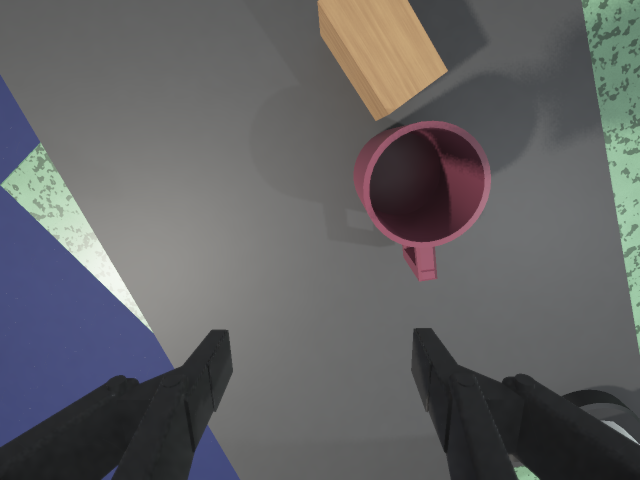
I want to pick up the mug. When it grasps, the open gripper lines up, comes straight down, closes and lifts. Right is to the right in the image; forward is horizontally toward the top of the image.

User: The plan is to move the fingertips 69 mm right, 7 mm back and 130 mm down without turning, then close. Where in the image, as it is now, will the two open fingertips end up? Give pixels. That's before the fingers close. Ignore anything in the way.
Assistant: (374, 256) and (464, 254)

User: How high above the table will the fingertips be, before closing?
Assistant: 42 mm

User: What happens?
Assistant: It's held firmly, and lifts cleanly.
